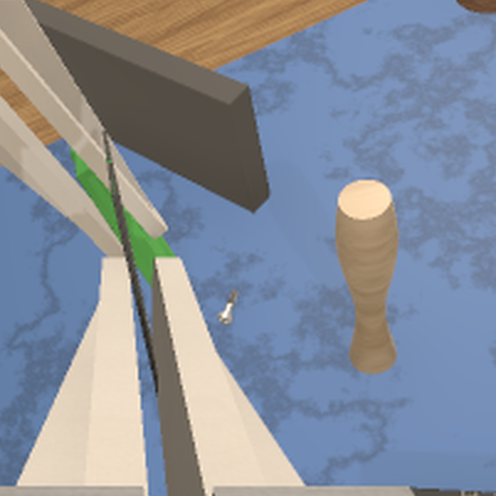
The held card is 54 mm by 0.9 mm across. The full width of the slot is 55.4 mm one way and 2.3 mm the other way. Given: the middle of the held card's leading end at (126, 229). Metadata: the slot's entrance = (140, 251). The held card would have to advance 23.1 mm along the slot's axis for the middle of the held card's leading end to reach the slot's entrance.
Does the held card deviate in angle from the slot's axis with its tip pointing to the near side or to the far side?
Far side
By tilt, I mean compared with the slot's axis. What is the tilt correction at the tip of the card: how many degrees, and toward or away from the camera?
2° toward the camera
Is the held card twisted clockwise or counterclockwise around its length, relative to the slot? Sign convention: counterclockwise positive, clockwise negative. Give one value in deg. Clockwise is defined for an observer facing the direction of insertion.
-21
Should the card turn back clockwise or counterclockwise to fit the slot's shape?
counterclockwise
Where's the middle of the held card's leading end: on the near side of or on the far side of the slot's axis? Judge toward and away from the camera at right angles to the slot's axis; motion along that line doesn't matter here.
Near side
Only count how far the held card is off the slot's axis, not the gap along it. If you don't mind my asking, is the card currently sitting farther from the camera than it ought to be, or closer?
closer
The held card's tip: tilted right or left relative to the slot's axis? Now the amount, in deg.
Right, 1°
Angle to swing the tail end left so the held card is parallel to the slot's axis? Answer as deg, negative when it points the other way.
-1
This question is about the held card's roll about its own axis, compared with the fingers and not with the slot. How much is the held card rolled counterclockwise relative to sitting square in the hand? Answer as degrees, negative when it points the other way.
+13
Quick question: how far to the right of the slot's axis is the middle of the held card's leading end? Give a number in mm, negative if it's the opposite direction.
-2
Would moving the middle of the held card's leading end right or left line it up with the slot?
Right
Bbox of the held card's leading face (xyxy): [103, 135, 147, 315]
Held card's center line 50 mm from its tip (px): (136, 282)
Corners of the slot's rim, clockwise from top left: (87, 178), (93, 174), (190, 319), (184, 323)
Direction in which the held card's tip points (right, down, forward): [-0.02, -0.33, 0.95]
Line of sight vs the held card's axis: 14°
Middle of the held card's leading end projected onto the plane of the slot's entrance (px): (120, 209)
